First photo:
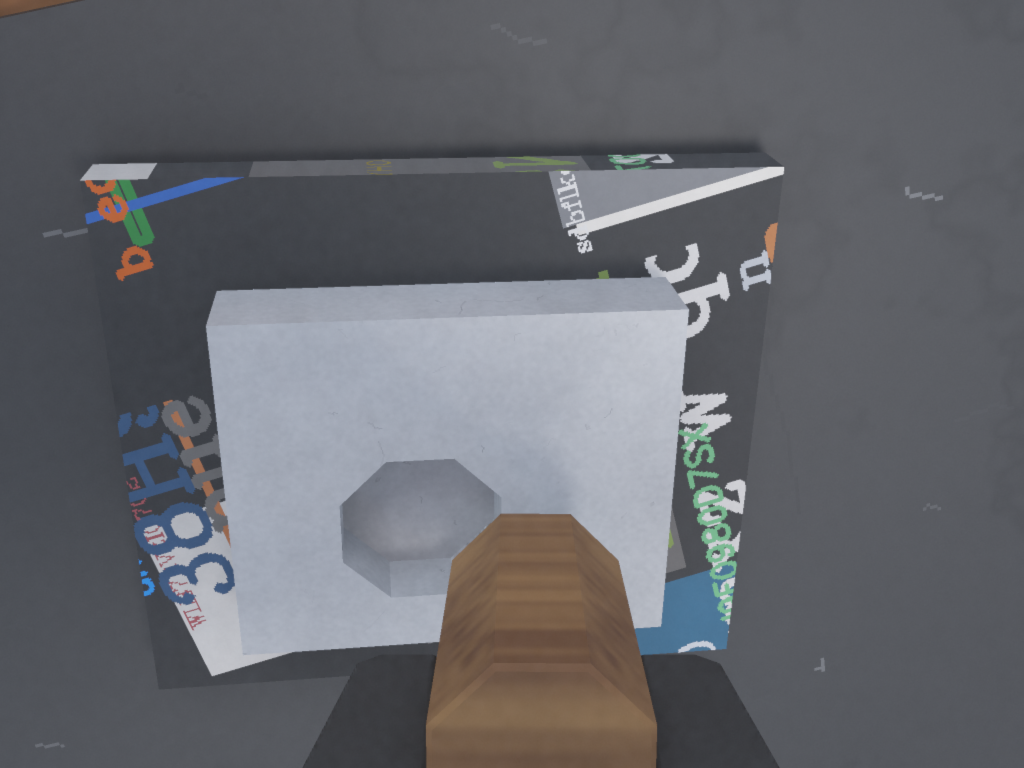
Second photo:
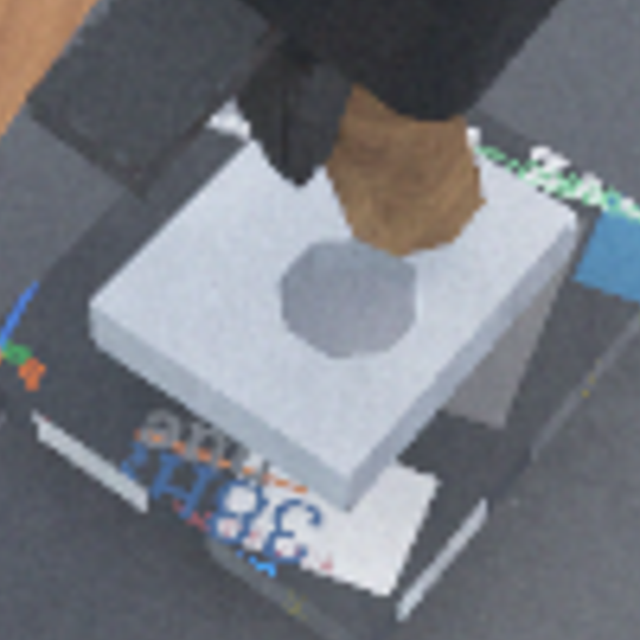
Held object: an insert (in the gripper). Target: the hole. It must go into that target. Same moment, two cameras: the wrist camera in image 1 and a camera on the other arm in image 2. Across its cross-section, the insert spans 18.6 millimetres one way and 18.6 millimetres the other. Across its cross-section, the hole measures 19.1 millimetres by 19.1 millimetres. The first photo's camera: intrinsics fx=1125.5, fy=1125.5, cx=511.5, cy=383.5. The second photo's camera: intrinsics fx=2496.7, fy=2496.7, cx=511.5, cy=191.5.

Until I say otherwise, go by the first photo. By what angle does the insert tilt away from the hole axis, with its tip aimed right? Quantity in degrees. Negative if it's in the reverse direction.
5.7
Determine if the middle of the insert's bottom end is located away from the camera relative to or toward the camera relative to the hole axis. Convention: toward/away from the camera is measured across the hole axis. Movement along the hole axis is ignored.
away
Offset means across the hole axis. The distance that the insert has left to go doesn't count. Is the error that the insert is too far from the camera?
Yes
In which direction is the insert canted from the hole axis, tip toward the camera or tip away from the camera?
away
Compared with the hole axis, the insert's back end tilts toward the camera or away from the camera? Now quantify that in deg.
toward, 14.2°
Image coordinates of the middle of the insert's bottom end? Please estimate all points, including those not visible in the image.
x=535, y=590
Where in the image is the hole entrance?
x=421, y=530
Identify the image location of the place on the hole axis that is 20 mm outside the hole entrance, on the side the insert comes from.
x=432, y=635
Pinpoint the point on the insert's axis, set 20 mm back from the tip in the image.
x=537, y=673
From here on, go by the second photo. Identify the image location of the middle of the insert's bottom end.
x=415, y=199
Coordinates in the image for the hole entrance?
x=350, y=296
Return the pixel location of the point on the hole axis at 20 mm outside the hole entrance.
x=352, y=214
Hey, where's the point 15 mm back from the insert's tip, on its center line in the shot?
x=390, y=132
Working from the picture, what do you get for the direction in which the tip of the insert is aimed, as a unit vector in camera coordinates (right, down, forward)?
[0.20, 0.58, 0.79]
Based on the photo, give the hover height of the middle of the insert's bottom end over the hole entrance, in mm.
11.1 mm
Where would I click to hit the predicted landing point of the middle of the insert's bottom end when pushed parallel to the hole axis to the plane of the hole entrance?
x=413, y=244
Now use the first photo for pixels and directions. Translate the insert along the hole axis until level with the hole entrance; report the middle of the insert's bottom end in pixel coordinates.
x=521, y=536
